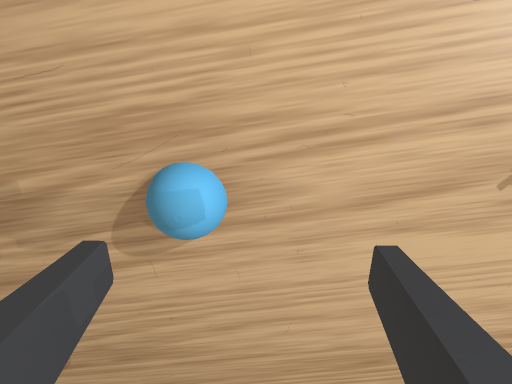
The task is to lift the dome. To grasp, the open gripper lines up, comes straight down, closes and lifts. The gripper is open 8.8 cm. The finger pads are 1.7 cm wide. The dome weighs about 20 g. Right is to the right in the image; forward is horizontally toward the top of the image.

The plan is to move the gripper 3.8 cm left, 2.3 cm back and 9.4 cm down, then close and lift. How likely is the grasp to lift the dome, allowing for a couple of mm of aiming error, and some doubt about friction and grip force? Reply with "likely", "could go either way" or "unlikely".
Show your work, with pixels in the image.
Open fingertips: (122, 202) and (260, 204)
Their height above the table: 0.4 cm
Way in: clear.
The fingers overlap it by 2.2 cm from their tips.
Width at the pads: 5.0 cm
Once gripped, the pads press on it about 5° from head-on.
Weight: about 20 g
Center of mass: (184, 206), 0.1 cm horizontally from the middle of where it's gripped
The pads can hold that.
Answer: likely
